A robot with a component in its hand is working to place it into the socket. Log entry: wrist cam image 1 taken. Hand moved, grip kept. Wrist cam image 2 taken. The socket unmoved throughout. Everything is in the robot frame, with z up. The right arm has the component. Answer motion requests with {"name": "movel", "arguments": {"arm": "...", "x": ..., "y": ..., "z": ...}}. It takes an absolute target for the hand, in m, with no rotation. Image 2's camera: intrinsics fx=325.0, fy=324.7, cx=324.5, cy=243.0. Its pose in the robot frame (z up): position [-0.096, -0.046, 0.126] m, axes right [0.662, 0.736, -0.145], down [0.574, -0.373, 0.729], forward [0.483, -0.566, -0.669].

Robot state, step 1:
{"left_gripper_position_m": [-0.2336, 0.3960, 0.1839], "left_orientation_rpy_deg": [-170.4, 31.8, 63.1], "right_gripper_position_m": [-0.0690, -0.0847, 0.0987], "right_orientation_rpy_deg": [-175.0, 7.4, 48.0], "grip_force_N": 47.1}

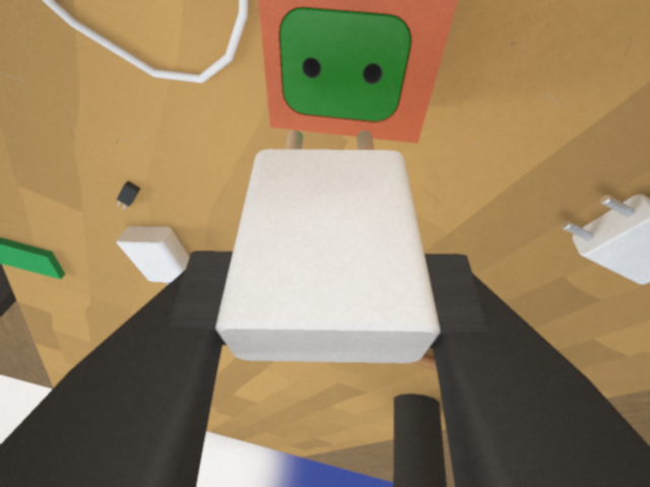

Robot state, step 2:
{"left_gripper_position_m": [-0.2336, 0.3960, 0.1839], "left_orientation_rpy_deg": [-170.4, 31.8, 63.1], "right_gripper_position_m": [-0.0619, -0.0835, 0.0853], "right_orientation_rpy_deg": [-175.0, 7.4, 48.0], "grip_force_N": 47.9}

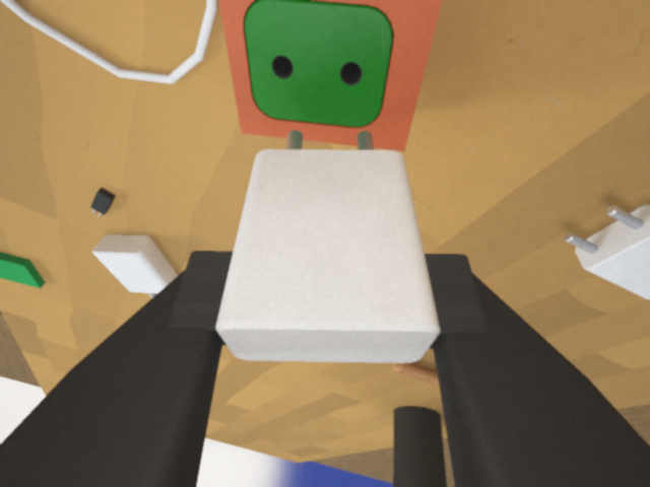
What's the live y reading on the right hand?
-0.0835

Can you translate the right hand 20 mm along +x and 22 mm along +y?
{"name": "movel", "arguments": {"arm": "right", "x": -0.0419, "y": -0.0615, "z": 0.0853}}
